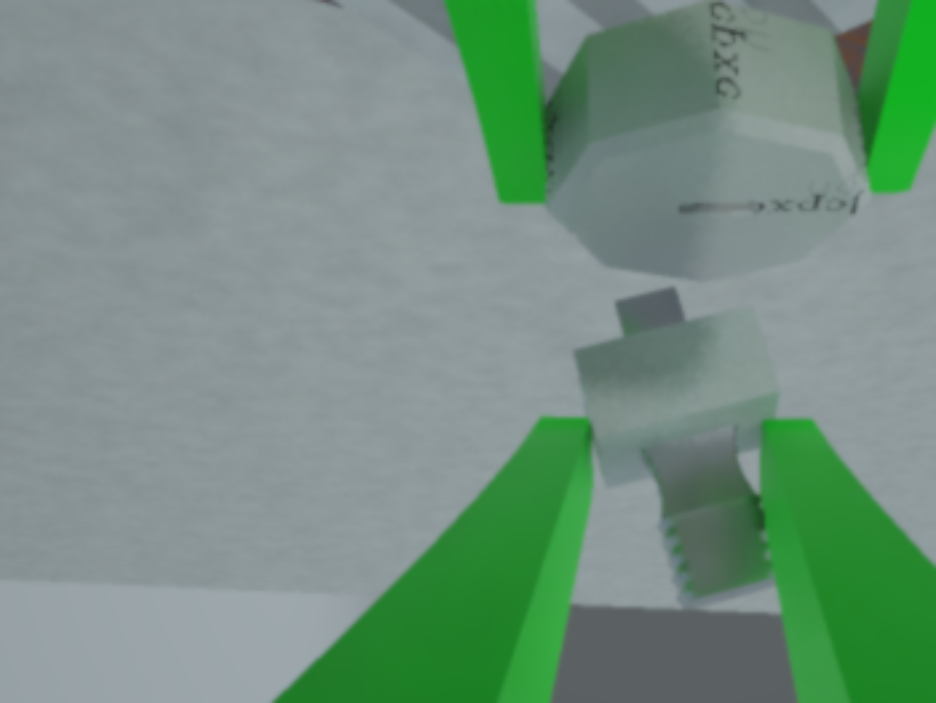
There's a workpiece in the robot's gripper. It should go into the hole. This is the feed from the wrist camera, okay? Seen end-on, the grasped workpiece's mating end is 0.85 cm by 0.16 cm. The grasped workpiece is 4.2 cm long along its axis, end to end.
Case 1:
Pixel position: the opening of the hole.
(716, 209)

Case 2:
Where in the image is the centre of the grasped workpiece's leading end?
(644, 295)

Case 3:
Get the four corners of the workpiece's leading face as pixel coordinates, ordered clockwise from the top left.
(615, 300), (674, 285), (674, 291), (615, 305)

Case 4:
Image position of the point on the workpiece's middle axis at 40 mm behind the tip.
(729, 581)

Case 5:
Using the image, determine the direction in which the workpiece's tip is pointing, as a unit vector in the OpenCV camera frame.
[-0.27, -0.91, 0.33]

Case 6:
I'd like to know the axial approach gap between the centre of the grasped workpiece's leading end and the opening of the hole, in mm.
5.1 mm

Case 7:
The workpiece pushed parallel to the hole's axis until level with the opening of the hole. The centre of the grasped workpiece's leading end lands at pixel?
(643, 261)

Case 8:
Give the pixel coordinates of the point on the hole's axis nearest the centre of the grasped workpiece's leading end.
(719, 245)

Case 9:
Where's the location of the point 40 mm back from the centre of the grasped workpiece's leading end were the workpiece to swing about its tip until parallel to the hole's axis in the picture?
(659, 592)

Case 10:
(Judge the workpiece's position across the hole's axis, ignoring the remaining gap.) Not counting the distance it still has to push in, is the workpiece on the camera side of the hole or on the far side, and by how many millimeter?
On the far side, 12.7 mm.

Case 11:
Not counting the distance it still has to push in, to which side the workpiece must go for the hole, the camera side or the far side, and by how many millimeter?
To the camera side, 12.7 mm.

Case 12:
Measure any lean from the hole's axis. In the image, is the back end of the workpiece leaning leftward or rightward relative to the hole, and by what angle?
Rightward, 12°

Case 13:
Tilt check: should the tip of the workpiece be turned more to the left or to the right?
right

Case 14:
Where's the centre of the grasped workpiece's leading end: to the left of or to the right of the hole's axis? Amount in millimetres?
left, 10.0 mm

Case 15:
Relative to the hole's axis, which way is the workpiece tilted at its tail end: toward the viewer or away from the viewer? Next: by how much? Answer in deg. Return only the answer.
away, 1°

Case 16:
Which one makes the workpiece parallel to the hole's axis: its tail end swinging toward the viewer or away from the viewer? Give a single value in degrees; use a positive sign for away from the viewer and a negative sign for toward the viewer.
-1

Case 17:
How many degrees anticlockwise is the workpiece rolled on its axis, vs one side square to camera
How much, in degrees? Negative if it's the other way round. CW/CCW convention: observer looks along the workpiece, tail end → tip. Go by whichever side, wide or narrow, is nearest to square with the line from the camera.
-6
